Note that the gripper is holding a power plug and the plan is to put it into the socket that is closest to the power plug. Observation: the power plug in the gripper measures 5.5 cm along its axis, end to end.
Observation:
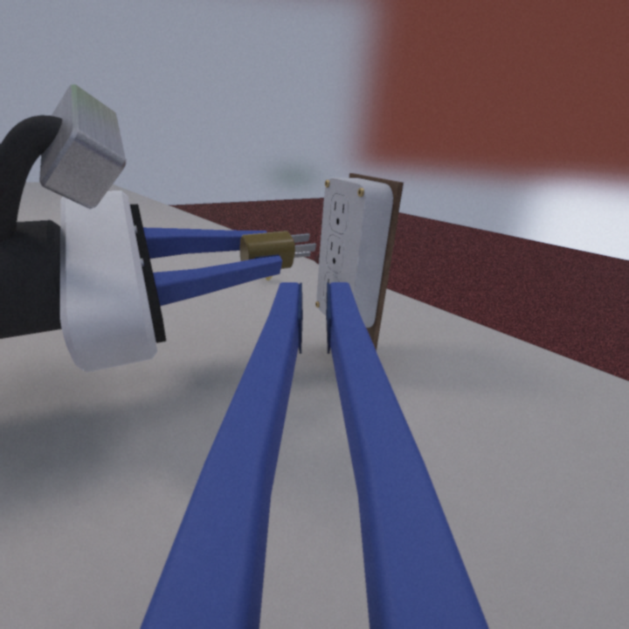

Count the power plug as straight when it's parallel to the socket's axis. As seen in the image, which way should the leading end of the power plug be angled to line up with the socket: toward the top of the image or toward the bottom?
bottom
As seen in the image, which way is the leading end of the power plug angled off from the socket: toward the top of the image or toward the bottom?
top
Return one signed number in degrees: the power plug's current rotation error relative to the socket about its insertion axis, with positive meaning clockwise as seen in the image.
23
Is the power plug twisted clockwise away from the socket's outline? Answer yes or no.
Yes
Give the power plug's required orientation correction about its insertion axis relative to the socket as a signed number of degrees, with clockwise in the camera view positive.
-23°
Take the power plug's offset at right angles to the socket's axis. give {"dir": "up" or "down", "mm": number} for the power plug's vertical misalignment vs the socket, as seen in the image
{"dir": "up", "mm": 6.5}
